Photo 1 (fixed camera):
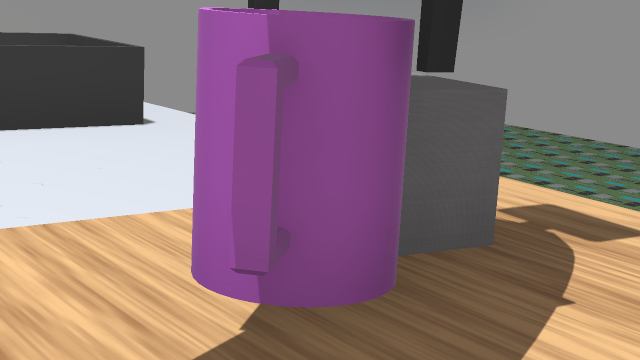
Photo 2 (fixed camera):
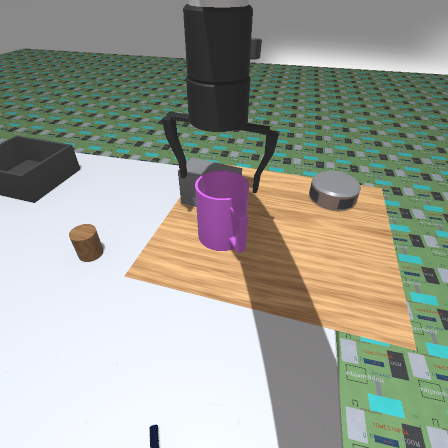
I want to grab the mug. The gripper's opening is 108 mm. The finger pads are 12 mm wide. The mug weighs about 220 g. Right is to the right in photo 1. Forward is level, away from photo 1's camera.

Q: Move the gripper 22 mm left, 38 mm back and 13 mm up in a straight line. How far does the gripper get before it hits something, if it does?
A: All the way
